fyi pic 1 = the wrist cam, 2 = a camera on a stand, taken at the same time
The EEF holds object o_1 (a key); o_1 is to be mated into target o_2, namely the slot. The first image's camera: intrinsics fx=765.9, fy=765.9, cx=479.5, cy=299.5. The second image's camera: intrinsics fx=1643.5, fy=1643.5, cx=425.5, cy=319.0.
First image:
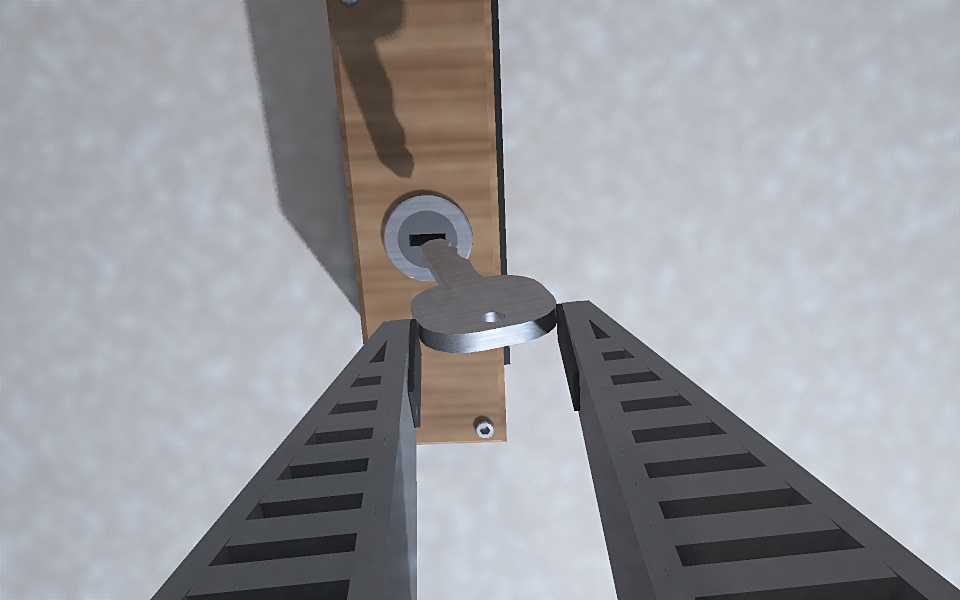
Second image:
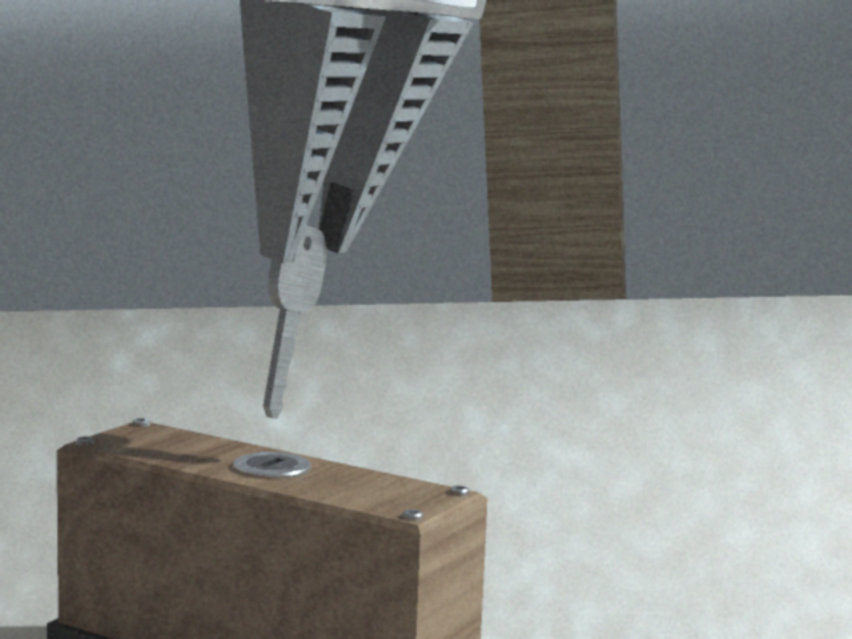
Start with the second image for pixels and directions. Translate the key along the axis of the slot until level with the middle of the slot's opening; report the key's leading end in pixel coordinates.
(271, 458)

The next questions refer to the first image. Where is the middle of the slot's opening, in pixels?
(427, 239)

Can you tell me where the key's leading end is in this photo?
(435, 244)

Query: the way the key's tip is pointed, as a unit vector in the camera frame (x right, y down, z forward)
[-0.25, -0.34, 0.91]

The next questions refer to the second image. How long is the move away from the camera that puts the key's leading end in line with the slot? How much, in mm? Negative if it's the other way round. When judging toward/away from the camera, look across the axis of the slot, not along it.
-4

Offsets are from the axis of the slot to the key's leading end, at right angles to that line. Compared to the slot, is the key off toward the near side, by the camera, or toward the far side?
Toward the far side, 4 mm.

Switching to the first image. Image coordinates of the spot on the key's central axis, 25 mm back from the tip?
(461, 281)

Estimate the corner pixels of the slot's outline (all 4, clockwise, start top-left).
(408, 234), (445, 233), (446, 244), (409, 246)

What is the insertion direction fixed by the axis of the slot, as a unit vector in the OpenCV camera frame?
[0.01, -0.36, 0.93]

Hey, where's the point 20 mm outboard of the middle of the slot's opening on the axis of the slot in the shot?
(420, 267)

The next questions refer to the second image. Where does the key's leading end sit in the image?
(271, 417)

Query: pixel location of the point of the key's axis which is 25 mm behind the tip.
(287, 326)

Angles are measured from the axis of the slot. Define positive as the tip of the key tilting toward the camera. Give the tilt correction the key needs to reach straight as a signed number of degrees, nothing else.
-12

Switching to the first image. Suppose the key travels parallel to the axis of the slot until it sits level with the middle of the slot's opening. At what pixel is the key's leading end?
(438, 229)

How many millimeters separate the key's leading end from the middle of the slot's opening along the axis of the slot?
11 mm

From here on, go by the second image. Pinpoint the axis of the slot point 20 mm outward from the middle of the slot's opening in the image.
(273, 390)

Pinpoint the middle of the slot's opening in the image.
(272, 462)
